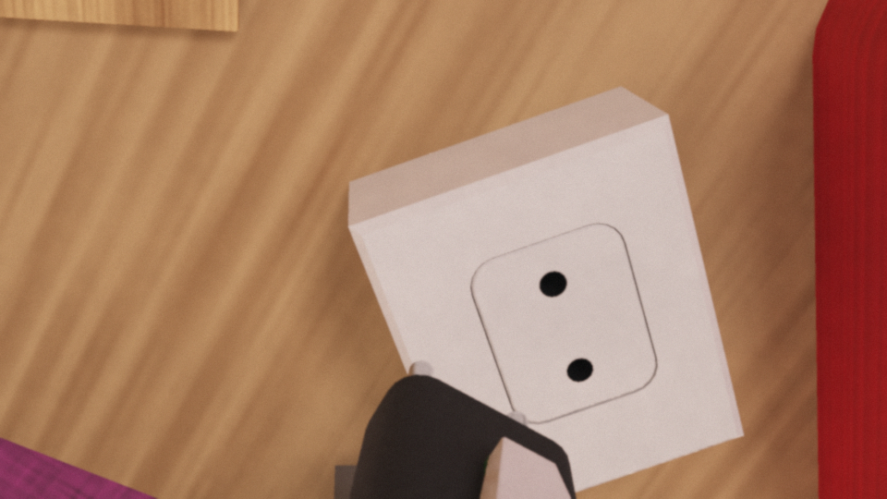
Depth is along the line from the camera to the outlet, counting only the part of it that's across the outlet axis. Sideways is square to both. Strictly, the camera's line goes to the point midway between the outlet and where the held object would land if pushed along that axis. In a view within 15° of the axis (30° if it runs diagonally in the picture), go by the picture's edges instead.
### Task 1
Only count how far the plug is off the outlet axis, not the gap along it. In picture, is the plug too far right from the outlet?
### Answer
No
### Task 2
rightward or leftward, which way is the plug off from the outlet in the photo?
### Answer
leftward
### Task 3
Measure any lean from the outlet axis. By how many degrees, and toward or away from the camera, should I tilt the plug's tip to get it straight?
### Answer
5 degrees, toward the camera.
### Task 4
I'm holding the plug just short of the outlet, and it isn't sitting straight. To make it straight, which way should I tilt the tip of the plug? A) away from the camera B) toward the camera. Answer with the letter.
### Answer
B
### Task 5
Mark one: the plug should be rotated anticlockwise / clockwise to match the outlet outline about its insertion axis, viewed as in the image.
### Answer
clockwise
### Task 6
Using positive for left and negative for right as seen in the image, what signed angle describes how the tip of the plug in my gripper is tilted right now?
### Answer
-6°
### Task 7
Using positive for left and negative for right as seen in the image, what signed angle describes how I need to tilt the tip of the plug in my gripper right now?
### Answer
6°
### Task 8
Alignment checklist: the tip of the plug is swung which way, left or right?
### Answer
right
